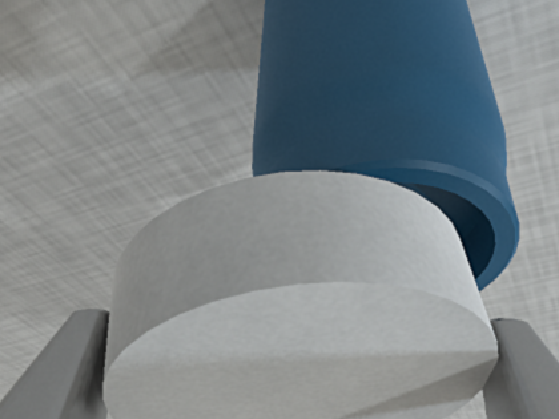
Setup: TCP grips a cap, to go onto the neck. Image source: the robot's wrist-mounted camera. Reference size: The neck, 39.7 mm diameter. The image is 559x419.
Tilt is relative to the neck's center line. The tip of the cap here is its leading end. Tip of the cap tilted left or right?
Left
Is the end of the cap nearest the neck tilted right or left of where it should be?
left
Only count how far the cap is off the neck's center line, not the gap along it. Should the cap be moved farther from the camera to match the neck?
Yes
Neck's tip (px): (384, 255)
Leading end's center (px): (288, 291)
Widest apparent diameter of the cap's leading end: 350 px
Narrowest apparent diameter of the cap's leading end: 199 px
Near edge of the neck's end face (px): (389, 167)
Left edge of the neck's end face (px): (260, 259)
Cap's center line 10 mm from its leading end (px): (297, 358)
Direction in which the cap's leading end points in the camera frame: [-0.09, -0.76, 0.64]
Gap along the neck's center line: 11.4 mm
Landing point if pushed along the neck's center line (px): (290, 225)
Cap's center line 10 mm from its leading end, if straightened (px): (287, 359)
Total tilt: 7 deg
